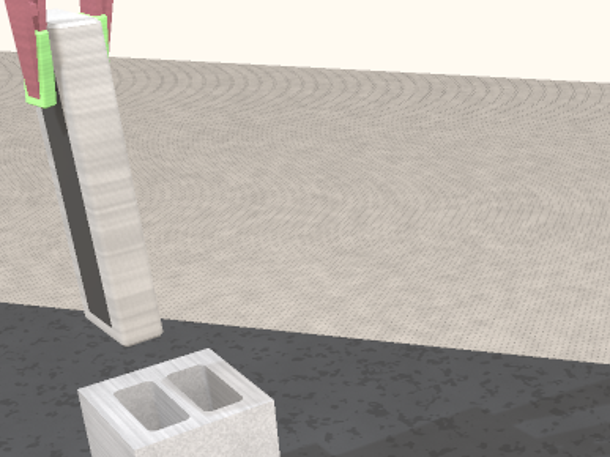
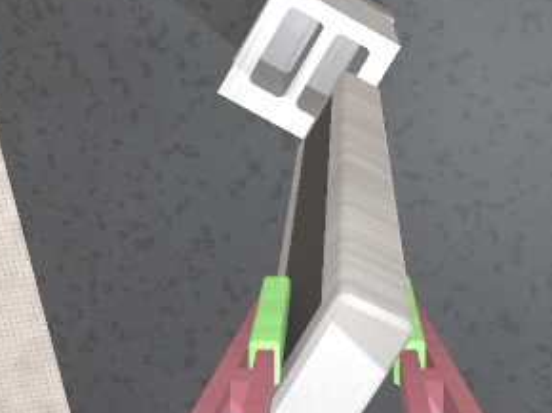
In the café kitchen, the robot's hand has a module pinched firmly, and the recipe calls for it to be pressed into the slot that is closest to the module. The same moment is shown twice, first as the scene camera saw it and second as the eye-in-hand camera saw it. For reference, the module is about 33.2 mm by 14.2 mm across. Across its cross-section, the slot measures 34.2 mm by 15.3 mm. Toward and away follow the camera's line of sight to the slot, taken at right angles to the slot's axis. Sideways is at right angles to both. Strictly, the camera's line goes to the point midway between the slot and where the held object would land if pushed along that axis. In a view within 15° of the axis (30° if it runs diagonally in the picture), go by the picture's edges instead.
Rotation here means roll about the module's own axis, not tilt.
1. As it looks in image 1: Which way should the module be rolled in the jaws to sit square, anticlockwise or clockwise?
anticlockwise
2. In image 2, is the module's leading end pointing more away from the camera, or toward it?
away
